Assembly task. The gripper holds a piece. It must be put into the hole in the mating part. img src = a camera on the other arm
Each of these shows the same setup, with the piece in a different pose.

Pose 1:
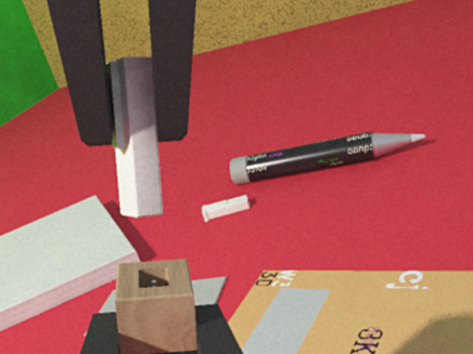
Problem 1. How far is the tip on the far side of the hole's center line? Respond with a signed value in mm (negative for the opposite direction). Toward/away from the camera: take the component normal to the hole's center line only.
+0.8
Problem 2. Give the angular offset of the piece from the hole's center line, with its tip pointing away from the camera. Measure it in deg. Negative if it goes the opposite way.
-12
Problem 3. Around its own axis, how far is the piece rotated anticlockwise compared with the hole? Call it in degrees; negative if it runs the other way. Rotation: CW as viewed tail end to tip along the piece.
+21
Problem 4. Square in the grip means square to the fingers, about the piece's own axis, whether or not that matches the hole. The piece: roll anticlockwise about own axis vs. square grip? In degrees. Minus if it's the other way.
+21

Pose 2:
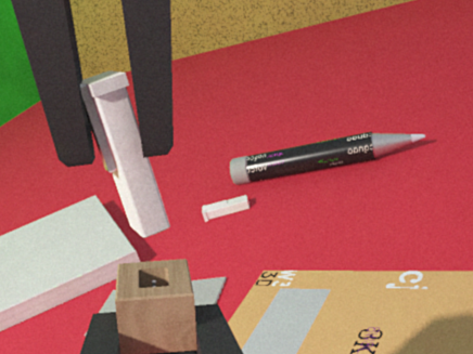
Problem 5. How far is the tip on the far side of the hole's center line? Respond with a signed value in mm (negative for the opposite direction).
-3.0
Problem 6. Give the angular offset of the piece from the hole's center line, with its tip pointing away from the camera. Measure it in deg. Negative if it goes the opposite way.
+2
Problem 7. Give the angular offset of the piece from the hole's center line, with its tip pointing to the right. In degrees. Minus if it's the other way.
+13
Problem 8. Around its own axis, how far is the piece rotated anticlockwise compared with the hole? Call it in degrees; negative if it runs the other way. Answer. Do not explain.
+17
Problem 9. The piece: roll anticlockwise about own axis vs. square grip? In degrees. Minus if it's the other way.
+17

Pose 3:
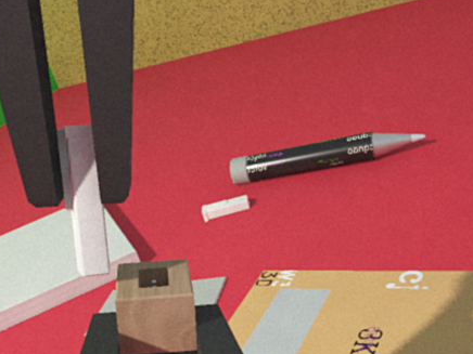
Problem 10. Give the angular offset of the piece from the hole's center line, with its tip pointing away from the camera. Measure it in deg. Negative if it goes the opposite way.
-14
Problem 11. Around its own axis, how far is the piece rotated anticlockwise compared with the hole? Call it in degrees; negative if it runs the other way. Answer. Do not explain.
+12
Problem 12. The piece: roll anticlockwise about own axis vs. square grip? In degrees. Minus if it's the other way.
+14

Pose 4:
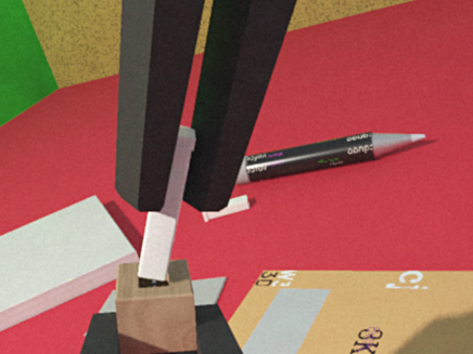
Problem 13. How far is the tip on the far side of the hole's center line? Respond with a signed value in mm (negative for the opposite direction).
0.0
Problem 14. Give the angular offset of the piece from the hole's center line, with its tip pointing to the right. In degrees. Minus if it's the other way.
-14
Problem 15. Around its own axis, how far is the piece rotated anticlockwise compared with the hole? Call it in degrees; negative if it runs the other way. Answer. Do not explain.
-4
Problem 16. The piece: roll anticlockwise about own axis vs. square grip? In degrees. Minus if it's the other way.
-31

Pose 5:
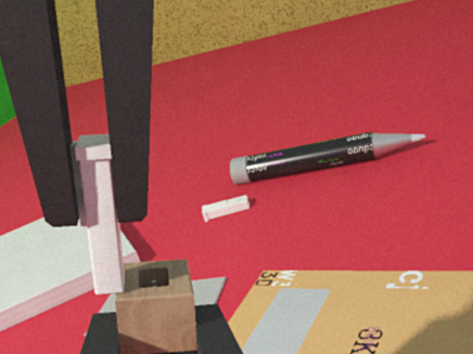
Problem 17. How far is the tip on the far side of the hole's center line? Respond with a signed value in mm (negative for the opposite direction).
-2.1
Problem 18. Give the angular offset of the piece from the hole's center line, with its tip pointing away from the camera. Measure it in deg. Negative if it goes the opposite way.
+1
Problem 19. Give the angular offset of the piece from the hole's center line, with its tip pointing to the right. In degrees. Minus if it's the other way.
0
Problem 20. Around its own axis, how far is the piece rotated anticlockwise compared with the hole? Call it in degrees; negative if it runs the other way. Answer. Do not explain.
0
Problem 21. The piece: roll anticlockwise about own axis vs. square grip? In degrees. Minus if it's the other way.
0

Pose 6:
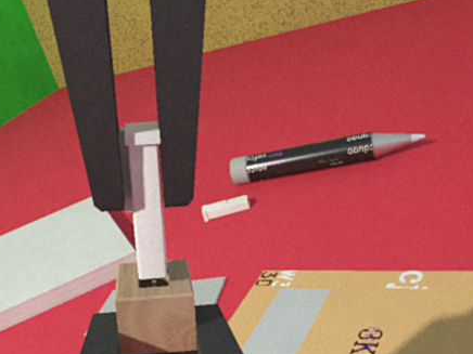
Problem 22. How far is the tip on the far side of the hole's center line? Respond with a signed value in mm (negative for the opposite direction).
0.0
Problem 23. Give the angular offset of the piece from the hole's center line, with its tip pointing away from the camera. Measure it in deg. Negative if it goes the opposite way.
0
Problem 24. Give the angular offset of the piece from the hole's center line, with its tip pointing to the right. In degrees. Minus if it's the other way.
0
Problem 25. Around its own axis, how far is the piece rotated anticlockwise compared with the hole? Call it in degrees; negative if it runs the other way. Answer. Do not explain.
0
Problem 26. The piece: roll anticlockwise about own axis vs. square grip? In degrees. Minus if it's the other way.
0

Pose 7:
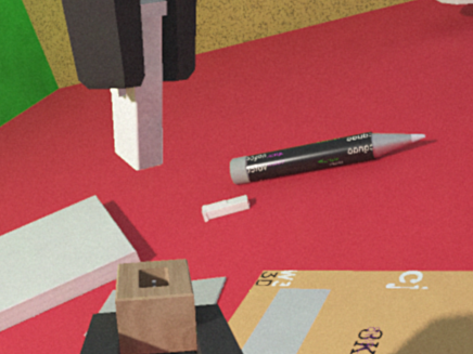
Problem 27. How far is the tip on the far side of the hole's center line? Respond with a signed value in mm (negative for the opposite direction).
+1.1
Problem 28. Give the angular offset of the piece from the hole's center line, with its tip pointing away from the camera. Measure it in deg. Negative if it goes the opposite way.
+14
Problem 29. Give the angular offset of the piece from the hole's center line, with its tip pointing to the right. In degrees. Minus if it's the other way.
-3
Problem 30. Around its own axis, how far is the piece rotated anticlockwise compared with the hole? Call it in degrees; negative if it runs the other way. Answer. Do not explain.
+27
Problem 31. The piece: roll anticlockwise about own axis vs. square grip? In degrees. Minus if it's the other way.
-25

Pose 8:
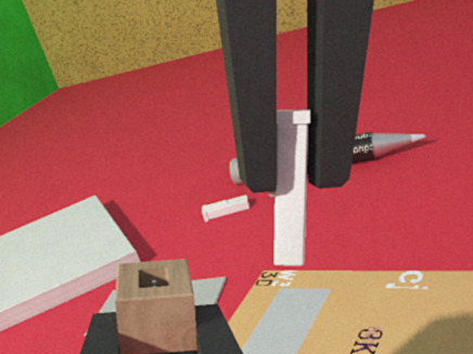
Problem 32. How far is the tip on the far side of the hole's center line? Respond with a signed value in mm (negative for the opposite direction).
-0.6
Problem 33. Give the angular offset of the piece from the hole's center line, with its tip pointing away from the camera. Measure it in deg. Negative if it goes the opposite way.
-7
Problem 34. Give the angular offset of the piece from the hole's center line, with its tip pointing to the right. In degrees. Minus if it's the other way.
-1
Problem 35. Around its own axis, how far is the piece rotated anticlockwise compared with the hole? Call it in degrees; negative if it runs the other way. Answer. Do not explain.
-15
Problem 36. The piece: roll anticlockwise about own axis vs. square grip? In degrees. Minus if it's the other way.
-15
